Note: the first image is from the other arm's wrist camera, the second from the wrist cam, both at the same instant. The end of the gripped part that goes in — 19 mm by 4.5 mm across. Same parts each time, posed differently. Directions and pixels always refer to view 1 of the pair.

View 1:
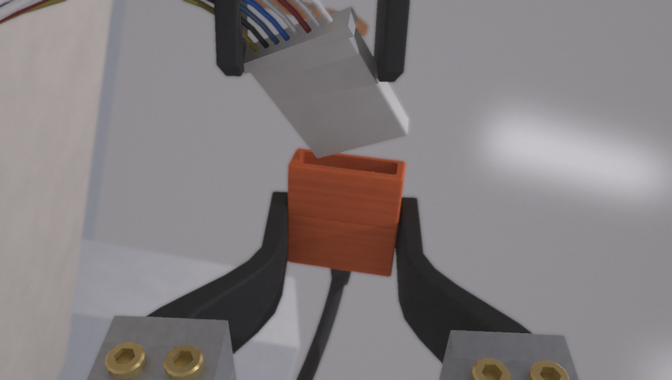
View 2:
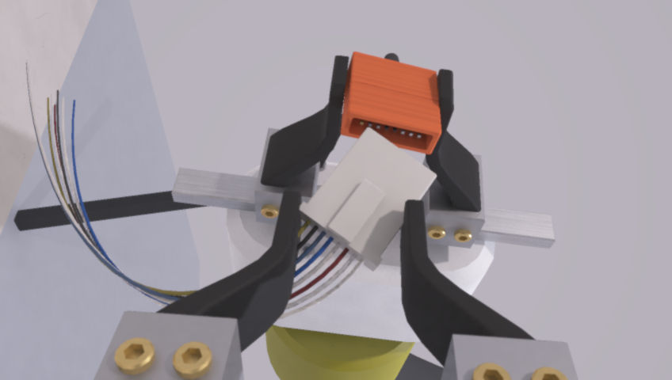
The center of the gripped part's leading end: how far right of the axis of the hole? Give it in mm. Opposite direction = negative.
2.4
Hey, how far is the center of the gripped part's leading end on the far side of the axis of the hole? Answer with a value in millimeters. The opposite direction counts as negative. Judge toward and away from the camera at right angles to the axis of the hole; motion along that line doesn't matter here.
-0.7
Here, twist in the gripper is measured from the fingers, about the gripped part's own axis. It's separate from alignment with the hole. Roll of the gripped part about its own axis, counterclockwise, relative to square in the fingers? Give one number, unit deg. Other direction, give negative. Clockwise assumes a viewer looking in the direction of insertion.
-9
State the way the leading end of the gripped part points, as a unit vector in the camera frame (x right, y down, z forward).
[0.45, 0.58, 0.67]

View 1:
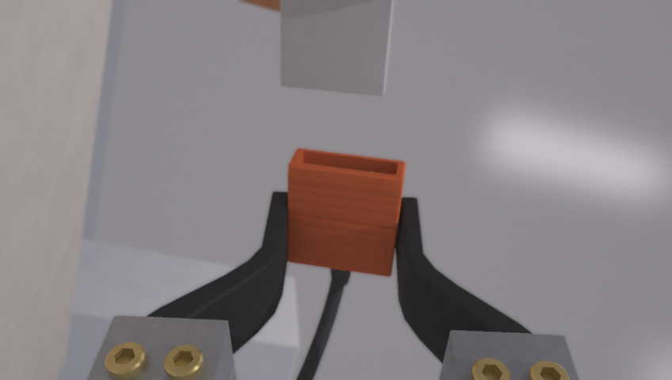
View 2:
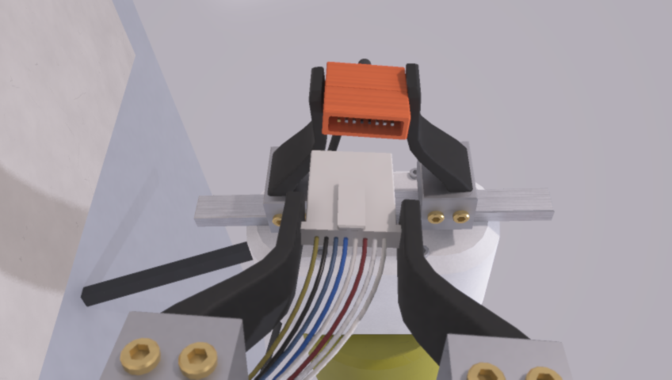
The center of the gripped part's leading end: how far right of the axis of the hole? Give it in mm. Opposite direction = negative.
-3.6
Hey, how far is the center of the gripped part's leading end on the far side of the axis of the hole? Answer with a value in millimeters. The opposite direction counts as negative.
1.9
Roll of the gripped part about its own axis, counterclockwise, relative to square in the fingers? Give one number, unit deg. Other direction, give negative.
0
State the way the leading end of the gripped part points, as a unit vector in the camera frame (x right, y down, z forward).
[-0.05, 0.85, 0.52]

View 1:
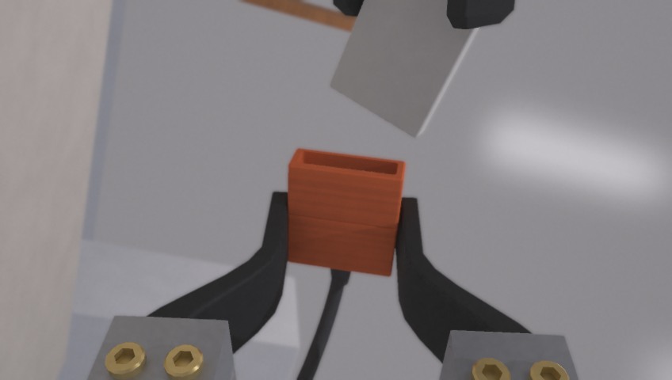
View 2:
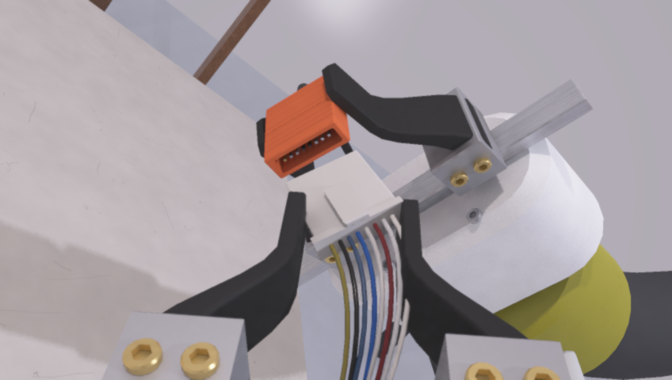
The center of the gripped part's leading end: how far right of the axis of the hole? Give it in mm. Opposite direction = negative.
4.5
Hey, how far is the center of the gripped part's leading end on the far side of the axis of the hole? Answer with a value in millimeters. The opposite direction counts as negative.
-0.4
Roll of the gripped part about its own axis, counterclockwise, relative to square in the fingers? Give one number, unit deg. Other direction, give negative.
20
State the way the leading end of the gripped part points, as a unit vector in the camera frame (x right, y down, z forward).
[-0.37, 0.77, 0.52]
